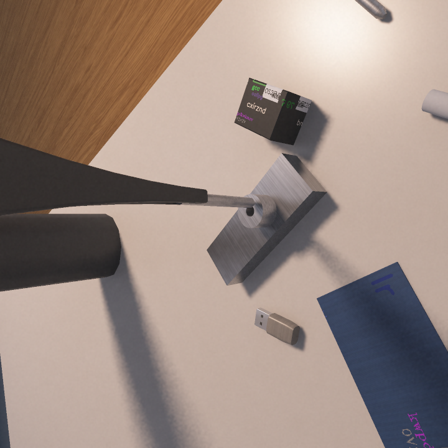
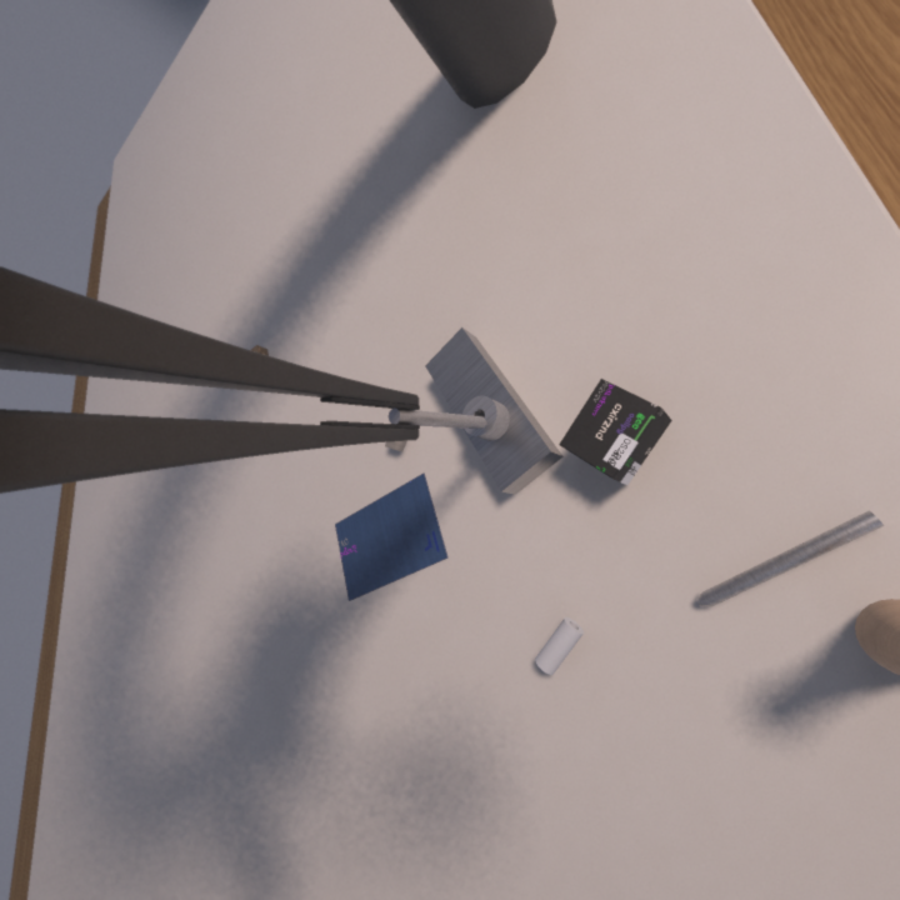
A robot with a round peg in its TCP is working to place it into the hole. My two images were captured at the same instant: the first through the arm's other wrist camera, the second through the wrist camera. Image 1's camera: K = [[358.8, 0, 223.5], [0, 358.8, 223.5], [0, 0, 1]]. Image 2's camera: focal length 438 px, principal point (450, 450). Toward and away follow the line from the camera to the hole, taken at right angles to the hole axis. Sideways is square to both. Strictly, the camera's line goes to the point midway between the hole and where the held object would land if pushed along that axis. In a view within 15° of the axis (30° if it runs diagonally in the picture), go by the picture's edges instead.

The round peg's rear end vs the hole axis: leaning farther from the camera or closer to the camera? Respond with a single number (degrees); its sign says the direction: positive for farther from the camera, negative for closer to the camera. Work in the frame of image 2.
-4.5
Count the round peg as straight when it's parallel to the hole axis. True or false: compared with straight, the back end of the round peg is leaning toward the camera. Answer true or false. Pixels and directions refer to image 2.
true
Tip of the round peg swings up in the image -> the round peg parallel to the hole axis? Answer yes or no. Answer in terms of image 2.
no
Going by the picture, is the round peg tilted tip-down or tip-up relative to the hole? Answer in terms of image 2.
tip-up
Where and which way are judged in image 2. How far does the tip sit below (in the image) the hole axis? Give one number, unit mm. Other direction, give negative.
+2
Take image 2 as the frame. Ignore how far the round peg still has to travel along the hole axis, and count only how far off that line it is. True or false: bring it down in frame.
False
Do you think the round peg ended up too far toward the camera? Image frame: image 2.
Yes
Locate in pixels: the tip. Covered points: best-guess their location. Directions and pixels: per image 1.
(253, 203)
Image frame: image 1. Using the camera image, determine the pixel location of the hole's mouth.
(249, 211)
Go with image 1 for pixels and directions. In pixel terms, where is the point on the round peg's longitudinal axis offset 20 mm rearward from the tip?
(234, 201)
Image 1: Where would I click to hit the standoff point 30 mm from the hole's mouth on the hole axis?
(213, 211)
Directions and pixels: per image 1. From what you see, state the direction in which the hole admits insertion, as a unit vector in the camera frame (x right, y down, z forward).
[0.72, -0.03, 0.69]
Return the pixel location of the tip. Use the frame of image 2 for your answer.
(484, 423)
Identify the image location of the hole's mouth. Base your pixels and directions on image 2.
(478, 415)
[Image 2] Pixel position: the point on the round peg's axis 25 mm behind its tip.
(455, 420)
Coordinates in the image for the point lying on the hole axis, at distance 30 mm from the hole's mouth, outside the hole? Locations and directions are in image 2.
(443, 400)
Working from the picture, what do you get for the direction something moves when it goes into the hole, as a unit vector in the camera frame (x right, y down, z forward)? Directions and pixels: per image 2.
[0.58, 0.17, 0.79]
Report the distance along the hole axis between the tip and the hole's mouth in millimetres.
2 mm
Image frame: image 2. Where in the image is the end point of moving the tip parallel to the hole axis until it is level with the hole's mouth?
(486, 423)
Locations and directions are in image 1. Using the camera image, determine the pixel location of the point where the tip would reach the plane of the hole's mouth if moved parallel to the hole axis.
(254, 203)
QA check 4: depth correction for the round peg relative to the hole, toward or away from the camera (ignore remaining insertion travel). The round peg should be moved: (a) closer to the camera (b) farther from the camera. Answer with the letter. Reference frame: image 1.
b
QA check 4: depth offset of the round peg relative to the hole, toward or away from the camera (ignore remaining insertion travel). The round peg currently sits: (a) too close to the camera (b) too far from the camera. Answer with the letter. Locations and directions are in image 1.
a
